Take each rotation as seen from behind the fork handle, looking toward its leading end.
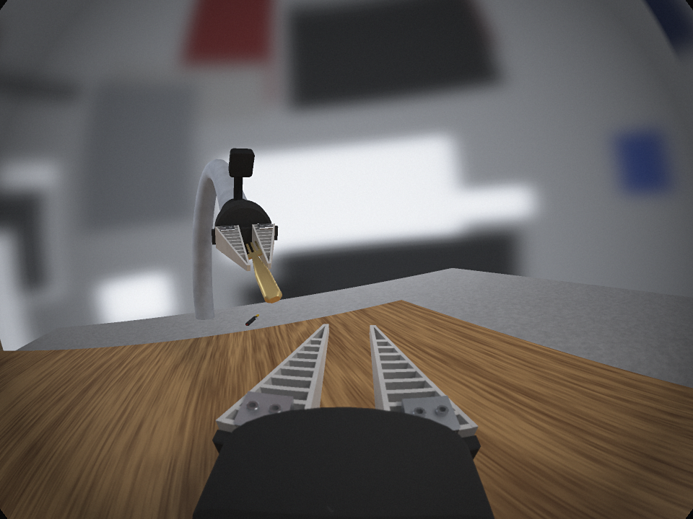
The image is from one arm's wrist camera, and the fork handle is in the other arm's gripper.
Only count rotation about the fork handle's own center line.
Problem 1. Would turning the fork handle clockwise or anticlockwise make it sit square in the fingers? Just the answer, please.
Anticlockwise
